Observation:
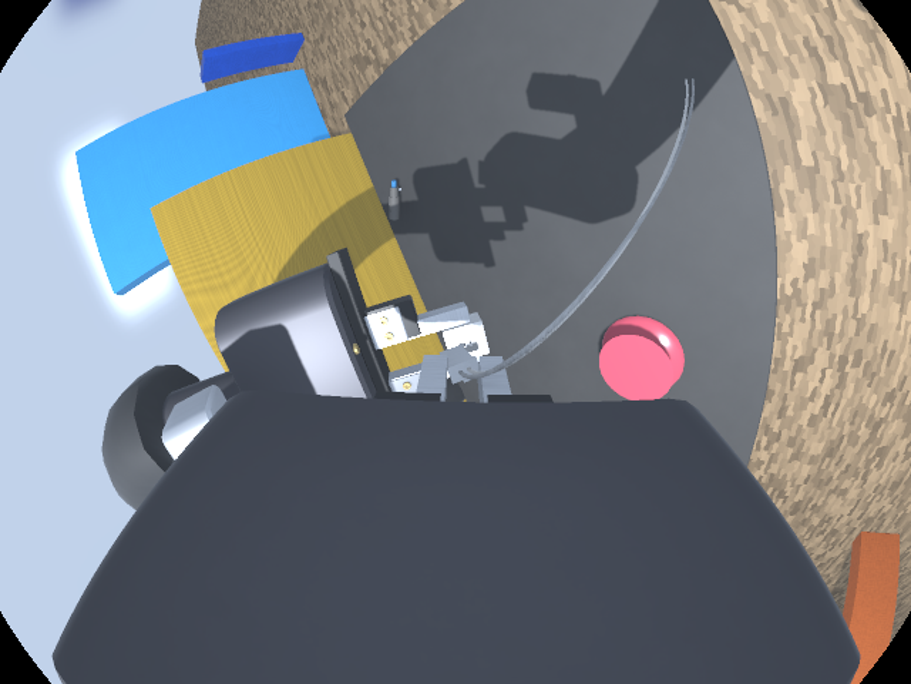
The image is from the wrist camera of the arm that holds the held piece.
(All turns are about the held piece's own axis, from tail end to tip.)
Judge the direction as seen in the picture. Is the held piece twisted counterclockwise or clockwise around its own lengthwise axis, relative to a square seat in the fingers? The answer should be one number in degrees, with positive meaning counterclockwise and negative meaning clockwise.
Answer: 19
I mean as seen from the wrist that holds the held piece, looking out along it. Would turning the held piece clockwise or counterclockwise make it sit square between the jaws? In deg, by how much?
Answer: 19° clockwise
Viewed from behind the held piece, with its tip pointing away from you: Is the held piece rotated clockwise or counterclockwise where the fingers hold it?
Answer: Counterclockwise
